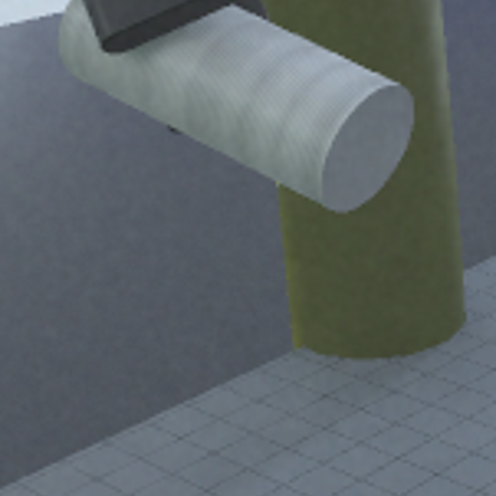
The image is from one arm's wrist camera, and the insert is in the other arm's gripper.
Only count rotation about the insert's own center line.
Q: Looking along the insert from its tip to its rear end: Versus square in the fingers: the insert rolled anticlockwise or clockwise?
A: Anticlockwise

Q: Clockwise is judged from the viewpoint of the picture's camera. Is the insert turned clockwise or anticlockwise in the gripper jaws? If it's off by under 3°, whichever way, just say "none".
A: Anticlockwise

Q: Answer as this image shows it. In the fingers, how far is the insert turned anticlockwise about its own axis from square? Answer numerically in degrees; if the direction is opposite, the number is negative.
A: +22

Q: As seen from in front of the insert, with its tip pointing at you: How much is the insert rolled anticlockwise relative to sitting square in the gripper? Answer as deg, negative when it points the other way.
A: +22
